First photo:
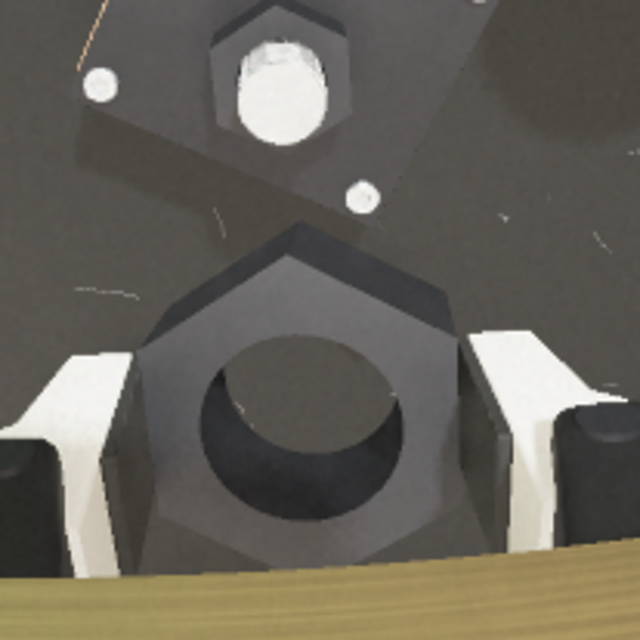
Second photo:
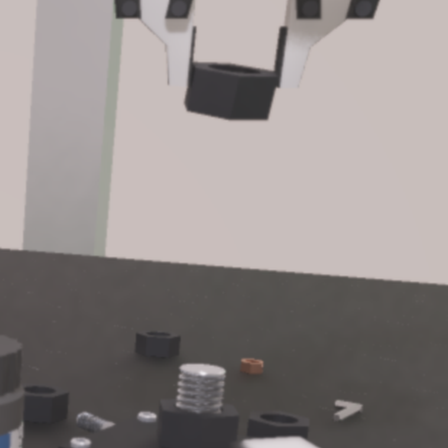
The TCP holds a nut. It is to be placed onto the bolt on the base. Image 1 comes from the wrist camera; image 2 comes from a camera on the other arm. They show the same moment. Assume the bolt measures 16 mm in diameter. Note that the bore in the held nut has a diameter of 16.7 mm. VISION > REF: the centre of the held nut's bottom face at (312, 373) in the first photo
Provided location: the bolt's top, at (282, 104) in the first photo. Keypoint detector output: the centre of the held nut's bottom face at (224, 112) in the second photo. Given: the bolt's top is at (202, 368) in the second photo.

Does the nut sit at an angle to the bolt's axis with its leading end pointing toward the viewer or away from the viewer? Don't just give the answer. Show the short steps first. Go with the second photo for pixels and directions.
If it were straight, the nut would be seen about 93° from end-on
It's seen about 81° from end-on
Its rear end leans 93 - 81 = 12° toward the viewer, so its leading end points away from the viewer
Answer: away
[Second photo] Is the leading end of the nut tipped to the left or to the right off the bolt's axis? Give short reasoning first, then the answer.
Leading end at (224, 112)
10 mm back along its center line: (231, 80)
If it were straight, that would be at (227, 80)
The difference has a component of 3.9 px to the right
At about 3.23 px/mm, that's 3.9 / 3.23 = 1.2 mm
Its rear end leans asin(1.2 / 10) = 7° that way, so its leading end points to the left
Answer: left
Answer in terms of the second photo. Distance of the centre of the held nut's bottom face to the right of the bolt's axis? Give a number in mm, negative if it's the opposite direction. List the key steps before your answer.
Leading end at (224, 112), bolt at (202, 368)
Gap along the axis ≈ 86.1 mm
Pushed straight on, it lands at (197, 368)
Its miss has a component of 5.2 px to the left
Scale that way ≈ 2.98 px/mm
Offset = 5.2 / 2.98 = 1.7 mm
Answer: -1.7
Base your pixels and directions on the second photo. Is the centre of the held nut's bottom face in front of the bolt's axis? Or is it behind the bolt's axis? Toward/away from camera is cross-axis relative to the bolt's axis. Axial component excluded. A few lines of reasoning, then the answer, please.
The second photo: leading end at (224, 112), bolt at (202, 368)
The first photo: leading end at (312, 373), bolt at (282, 104)
Let g be the gap along the axis, d the offset away from the second photo's camera, and s the offset to the right in the second photo
s ≈ -1.8 mm
In the second photo it looks 84.3 mm out along the axis: 0.98 g + 0.19 d = 84.3
In the first photo it looks 25.1 mm out along the axis: 0.3 g + 0.95 d - 0.08 s = 25.1
Solving: g = 86.2 mm, d = -1.0 mm
Answer: in front
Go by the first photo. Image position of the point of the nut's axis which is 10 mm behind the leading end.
(304, 414)
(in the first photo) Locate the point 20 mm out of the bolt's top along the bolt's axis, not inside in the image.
(283, 143)
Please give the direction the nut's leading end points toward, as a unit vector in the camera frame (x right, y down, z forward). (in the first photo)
[0.03, -0.25, 0.97]
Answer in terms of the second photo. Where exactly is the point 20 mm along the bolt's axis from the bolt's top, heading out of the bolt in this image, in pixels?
(208, 311)
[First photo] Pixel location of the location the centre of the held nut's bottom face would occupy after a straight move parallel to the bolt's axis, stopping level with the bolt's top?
(292, 100)
